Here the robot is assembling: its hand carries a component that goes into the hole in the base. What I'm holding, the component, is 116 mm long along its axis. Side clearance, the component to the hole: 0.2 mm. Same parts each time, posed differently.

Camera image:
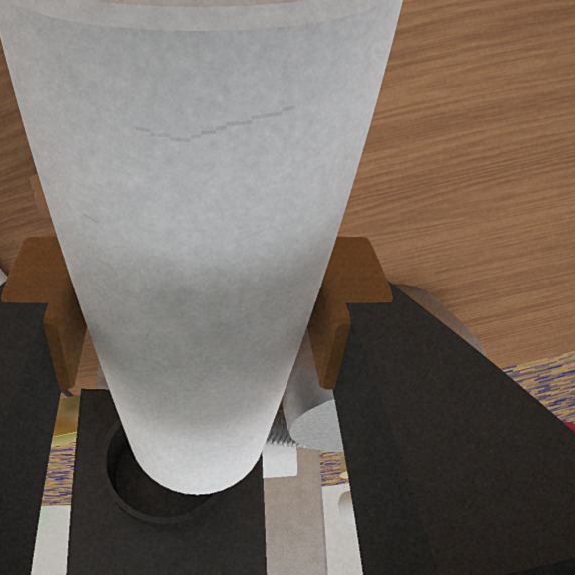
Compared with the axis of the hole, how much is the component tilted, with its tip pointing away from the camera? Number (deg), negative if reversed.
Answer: 0.0

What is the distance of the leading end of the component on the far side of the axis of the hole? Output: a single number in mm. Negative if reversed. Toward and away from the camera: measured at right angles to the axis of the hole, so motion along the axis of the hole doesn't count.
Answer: 0.3
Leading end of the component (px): (197, 427)
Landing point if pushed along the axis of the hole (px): (197, 456)

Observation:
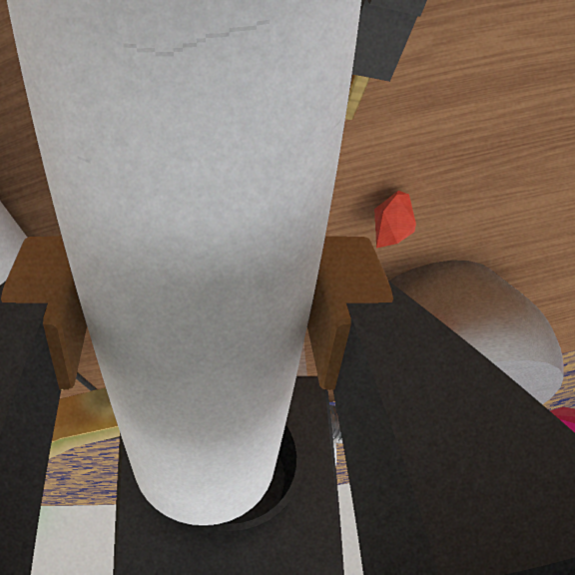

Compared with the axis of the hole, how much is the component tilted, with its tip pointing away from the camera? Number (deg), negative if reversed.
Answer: -7.7

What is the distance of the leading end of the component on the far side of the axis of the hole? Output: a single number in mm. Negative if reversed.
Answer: -2.4
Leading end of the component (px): (203, 458)
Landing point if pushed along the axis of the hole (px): (203, 463)

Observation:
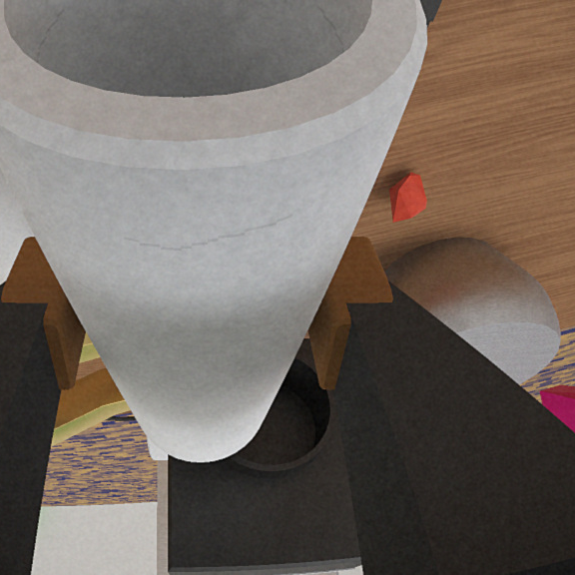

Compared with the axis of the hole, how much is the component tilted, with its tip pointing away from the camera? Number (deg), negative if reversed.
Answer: 8.2

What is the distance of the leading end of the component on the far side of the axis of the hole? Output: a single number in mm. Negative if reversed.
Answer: -5.9
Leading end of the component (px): (200, 396)
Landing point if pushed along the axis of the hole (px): (200, 413)

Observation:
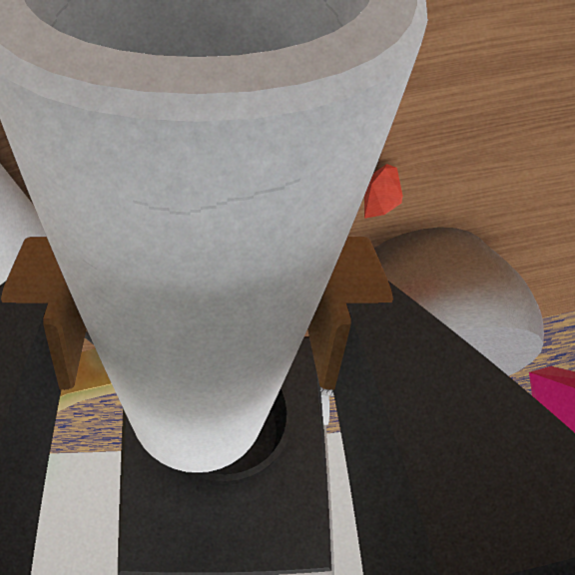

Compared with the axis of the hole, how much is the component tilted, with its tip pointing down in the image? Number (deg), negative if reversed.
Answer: 0.0

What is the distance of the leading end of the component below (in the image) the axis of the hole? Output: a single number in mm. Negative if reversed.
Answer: 1.1
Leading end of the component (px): (197, 406)
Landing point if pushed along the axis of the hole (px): (197, 416)

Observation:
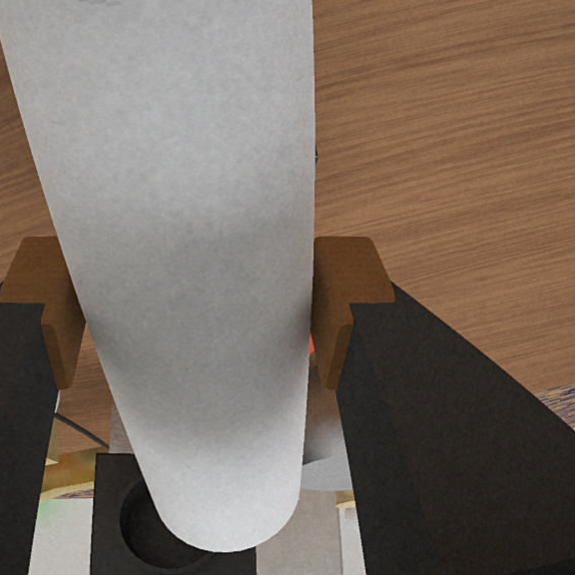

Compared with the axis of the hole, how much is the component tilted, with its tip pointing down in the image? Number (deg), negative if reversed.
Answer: 16.2

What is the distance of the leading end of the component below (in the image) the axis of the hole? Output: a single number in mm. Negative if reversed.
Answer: 0.5
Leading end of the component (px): (226, 484)
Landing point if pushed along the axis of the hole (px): (223, 520)

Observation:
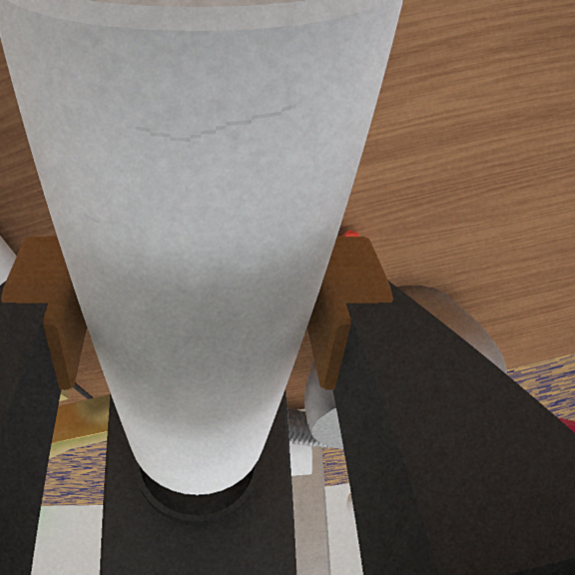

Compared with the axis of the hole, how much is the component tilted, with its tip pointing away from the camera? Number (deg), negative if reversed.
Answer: 0.0

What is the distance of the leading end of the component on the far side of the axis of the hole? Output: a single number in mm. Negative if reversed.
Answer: 0.0
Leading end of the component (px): (197, 427)
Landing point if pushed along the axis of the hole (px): (197, 459)

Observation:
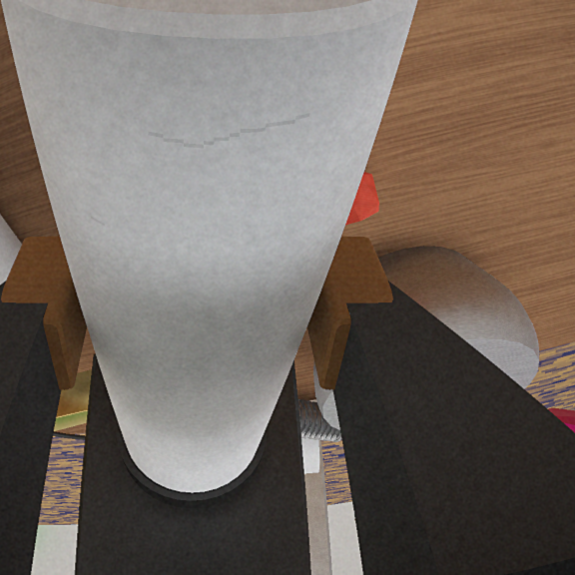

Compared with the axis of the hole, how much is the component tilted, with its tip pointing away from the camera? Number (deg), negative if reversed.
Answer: 2.7

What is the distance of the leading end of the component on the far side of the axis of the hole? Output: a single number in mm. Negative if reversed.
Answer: -0.1
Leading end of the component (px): (192, 425)
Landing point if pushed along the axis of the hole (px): (192, 428)

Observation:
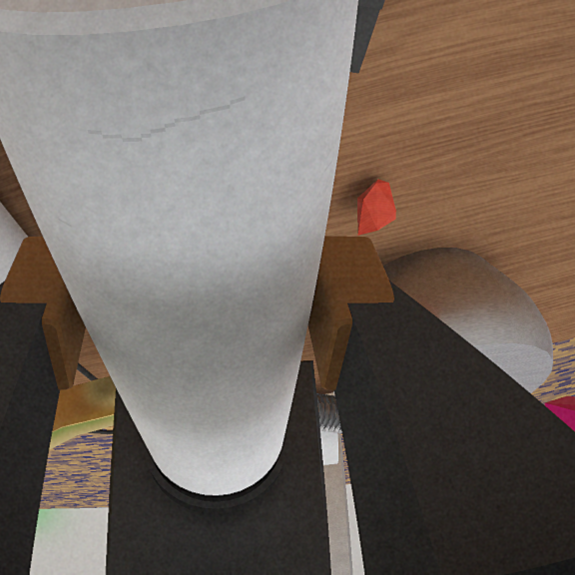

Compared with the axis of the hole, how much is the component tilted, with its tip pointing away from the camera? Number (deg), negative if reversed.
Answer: -0.1

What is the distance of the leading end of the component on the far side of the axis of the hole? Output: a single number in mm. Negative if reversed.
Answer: 0.0
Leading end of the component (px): (215, 428)
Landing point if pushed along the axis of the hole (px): (215, 437)
